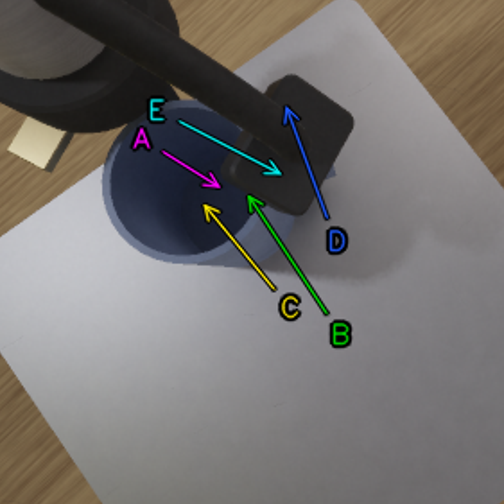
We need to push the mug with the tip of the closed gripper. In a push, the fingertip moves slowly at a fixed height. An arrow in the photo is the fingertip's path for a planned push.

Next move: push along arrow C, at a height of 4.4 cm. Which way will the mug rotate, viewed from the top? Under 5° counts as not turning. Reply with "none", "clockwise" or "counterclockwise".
clockwise
